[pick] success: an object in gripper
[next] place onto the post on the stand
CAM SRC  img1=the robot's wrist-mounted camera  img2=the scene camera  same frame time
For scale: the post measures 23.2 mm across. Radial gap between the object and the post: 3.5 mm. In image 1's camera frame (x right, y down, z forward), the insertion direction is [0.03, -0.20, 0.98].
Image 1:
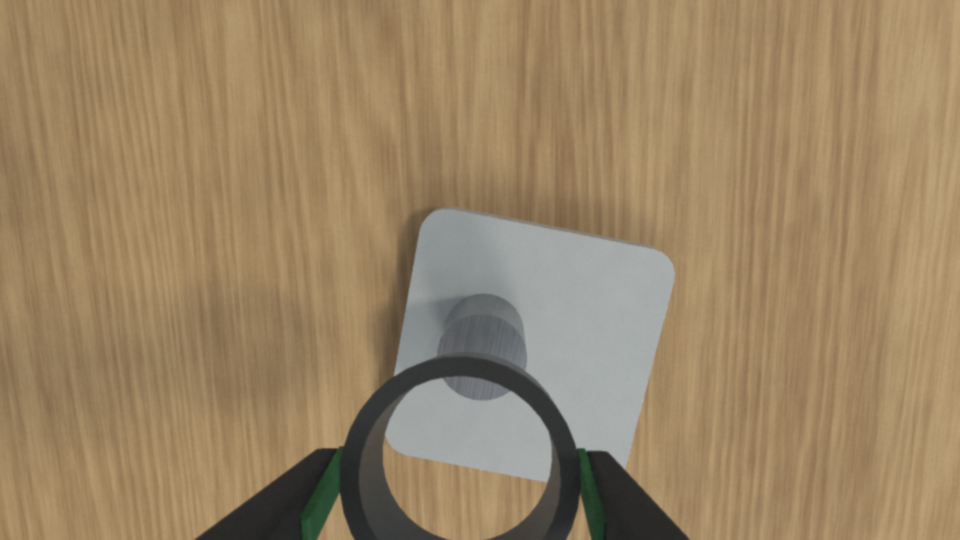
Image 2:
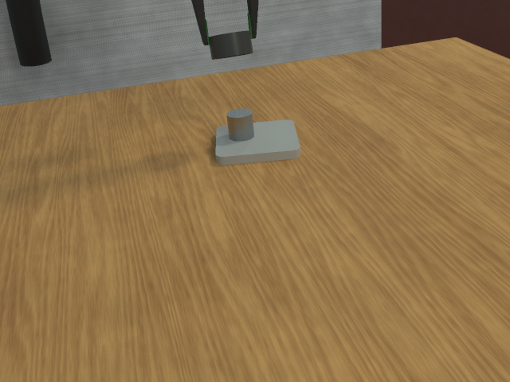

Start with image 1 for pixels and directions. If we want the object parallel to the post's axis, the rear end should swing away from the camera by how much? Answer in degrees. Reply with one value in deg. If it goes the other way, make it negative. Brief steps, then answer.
Leading end at [466, 454]
10 mm back along its center line: [463, 465]
If it were straight, that would be at [463, 483]
The difference has a component of 15.8 px towards the camera
At about 5.65 px/mm, that's 15.8 / 5.65 = 2.8 mm
Its rear end leans asin(2.8 / 10) = 16° that way, so its leading end points away from the camera
Answer: 16
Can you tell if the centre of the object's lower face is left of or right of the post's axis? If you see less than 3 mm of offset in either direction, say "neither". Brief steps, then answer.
Leading end at [466, 454], post at [481, 358]
Gap along the axis ≈ 51.8 mm
Pushed straight on, it lands at [477, 358]
Its miss has a component of 4.7 px left
Scale that way ≈ 3.91 px/mm
Offset = 4.7 / 3.91 = 1.2 mm
Answer: neither
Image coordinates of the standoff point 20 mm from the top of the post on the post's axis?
[479, 387]
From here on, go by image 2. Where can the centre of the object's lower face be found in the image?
[232, 56]
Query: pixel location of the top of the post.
[239, 113]
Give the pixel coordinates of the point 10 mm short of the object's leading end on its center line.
[230, 44]
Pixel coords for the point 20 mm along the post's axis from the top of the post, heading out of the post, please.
[237, 91]
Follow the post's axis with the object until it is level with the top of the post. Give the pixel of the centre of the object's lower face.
[238, 113]
